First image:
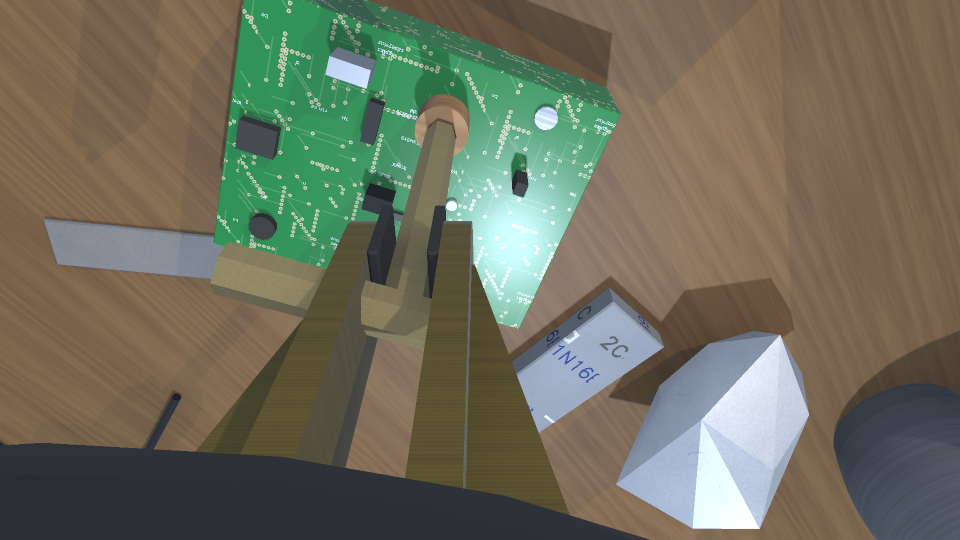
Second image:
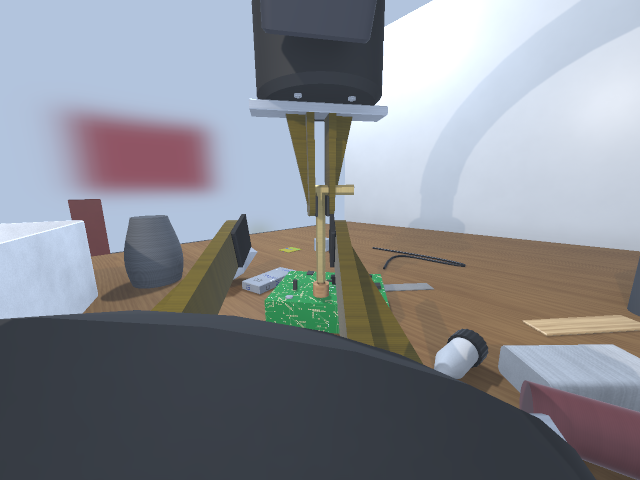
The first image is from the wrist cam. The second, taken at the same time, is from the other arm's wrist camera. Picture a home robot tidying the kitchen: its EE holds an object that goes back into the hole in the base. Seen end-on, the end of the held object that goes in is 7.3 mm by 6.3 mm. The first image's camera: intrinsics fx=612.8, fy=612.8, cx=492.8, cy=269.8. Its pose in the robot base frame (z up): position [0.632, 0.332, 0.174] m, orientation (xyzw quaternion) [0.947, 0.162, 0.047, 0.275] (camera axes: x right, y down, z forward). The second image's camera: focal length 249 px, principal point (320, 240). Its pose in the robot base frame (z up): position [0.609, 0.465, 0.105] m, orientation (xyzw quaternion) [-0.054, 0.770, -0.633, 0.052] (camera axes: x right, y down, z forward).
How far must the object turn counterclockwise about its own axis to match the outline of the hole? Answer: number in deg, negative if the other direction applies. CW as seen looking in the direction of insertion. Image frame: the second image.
0

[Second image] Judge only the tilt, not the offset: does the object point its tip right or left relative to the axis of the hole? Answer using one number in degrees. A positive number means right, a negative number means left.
0

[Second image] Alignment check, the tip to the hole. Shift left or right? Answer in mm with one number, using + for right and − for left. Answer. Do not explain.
0.0

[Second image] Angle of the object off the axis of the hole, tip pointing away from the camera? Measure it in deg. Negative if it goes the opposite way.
-1
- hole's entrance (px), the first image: (441, 132)
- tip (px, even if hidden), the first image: (441, 134)
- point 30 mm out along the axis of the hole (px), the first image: (430, 185)
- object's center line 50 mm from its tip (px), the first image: (418, 241)
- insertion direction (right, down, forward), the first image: [0.00, -0.54, 0.84]
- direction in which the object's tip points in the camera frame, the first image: [0.00, -0.55, 0.84]
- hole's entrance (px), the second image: (321, 282)
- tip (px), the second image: (321, 281)
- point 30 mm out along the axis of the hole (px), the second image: (320, 245)
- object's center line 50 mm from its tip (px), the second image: (320, 218)
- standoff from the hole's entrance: 1.2 mm
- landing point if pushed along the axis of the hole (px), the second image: (321, 282)
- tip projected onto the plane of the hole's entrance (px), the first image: (441, 132)
